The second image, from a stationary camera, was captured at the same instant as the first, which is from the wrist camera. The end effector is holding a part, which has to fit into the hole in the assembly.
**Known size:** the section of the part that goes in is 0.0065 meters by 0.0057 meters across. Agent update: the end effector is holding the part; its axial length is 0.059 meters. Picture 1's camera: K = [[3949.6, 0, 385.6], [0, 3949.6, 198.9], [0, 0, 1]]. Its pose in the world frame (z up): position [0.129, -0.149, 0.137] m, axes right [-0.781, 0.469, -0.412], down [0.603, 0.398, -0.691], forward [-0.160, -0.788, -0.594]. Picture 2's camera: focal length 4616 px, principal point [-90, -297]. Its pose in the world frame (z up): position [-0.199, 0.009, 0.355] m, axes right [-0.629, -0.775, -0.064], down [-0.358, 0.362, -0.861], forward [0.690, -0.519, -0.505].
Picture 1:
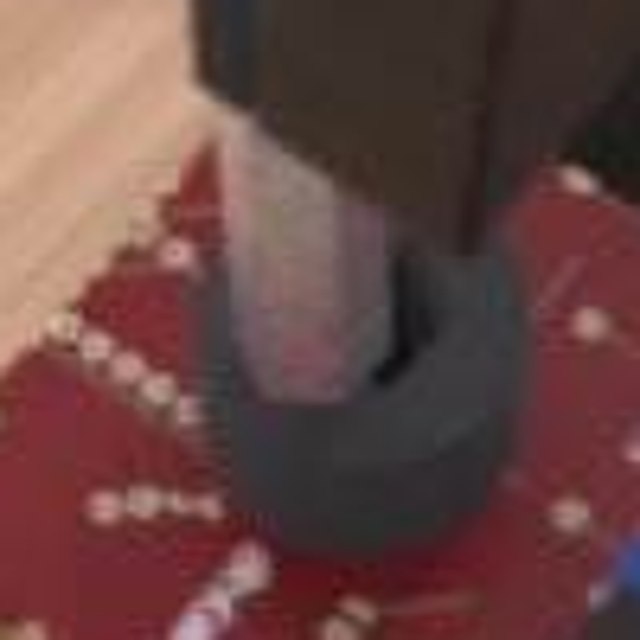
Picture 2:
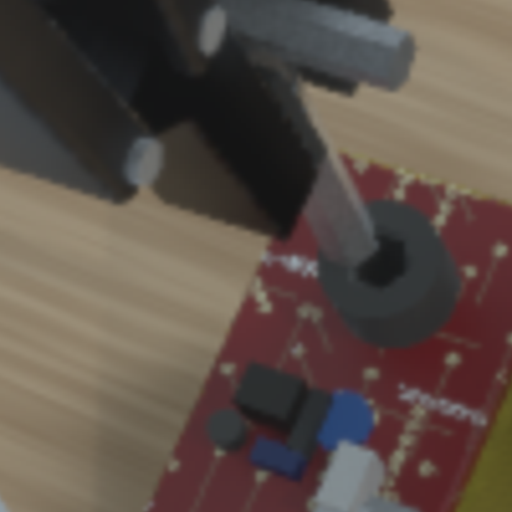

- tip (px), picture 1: [312, 346]
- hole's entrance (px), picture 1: [360, 312]
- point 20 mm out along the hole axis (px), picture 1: [359, 66]
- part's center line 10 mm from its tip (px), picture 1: [305, 220]
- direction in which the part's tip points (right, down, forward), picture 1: [0.01, 0.53, 0.85]
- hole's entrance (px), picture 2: [378, 258]
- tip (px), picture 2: [351, 244]
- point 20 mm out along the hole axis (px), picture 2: [332, 184]
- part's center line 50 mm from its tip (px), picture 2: [246, 35]
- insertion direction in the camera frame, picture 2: [0.33, 0.50, 0.80]
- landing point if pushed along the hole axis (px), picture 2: [354, 249]
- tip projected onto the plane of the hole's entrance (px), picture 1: [313, 363]
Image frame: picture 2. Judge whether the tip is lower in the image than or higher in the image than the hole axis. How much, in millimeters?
higher, 1.5 mm
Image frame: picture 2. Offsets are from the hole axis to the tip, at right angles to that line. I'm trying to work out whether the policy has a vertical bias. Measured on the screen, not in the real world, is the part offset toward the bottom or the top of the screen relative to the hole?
Top
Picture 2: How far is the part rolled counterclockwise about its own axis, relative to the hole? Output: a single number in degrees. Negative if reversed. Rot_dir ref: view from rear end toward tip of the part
0
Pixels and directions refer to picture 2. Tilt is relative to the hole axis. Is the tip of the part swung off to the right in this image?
No.
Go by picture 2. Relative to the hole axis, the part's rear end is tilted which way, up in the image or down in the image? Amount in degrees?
up, 1°
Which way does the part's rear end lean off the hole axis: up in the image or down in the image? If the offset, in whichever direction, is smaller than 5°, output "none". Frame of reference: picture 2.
none
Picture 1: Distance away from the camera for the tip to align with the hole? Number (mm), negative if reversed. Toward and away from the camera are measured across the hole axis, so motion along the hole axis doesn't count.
2.4
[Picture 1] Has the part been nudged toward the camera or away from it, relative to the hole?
Toward it
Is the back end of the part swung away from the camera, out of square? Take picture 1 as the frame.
Yes
